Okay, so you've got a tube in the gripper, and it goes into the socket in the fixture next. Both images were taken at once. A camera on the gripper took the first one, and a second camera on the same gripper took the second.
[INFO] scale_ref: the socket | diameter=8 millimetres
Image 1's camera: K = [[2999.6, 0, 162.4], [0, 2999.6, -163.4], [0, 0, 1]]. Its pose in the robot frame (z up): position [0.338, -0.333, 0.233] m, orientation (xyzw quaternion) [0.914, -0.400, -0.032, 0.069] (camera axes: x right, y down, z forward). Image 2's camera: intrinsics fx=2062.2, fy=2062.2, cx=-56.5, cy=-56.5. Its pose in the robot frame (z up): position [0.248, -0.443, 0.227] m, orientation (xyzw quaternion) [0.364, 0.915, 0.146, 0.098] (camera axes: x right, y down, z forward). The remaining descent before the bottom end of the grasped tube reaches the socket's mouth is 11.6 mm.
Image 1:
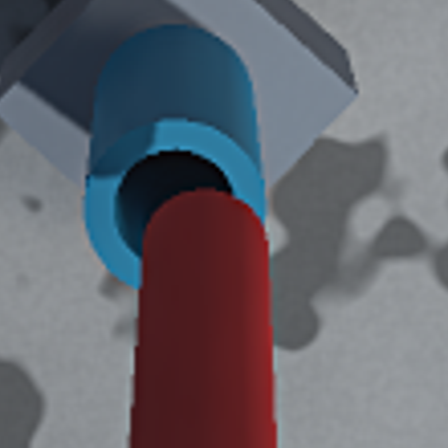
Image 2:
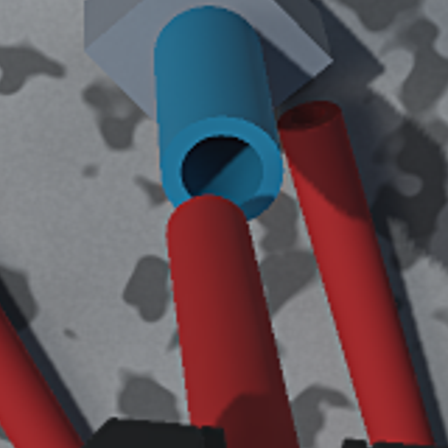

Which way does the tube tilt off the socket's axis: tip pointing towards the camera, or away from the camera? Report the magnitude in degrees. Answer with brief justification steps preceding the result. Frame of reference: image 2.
Tip at [207, 233]
30 mm back along its center line: [234, 386]
If it were straight, that would be at [226, 413]
The difference has a component of 25.0 px towards the camera
At about 11.08 px/mm, that's 25.0 / 11.08 = 2.3 mm
Its back end leans asin(2.3 / 30) = 4° that way, so its tip points away from the camera
Answer: away, 4°
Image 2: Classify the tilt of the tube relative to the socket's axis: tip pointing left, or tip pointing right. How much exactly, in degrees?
left, 2°
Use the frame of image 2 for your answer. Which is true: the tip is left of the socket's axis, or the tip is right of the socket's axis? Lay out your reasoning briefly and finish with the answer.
Tip at [207, 233], socket at [221, 172]
Gap along the axis ≈ 11.6 mm
Pushed straight in, it lands at [202, 177]
Its miss has a component of 20.4 px left
Scale that way ≈ 10.34 px/mm
Offset = 20.4 / 10.34 = 2.0 mm
Answer: left
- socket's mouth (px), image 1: [174, 209]
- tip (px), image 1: [205, 249]
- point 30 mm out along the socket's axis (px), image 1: [175, 358]
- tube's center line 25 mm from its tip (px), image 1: [203, 420]
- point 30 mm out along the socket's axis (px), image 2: [241, 330]
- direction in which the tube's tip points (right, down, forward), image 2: [0.05, -0.26, 0.96]
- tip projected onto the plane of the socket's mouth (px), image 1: [203, 197]
